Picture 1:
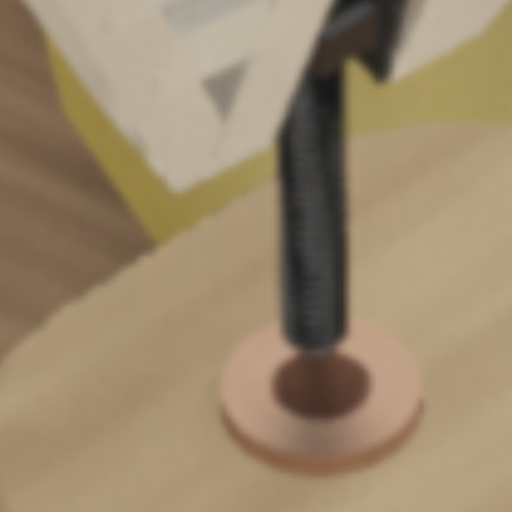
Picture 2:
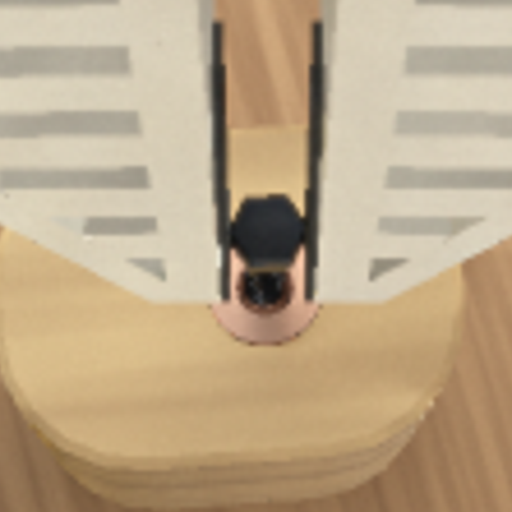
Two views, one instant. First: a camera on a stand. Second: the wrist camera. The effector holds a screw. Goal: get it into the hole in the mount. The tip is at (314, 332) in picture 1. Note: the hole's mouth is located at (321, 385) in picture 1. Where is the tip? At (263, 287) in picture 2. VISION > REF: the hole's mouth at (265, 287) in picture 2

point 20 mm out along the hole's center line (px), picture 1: (317, 10)
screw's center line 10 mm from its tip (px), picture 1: (311, 148)
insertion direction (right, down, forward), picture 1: [0.03, 0.60, 0.80]
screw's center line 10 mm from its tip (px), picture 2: (266, 257)
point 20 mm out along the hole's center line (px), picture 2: (269, 221)
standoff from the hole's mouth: 3 mm
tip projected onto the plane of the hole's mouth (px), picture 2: (263, 294)
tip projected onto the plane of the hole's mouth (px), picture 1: (315, 376)
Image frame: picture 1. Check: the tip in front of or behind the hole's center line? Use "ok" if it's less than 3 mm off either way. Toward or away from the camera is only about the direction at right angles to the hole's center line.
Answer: ok
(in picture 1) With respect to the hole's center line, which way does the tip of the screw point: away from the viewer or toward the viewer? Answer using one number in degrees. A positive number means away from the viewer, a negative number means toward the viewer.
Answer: 0
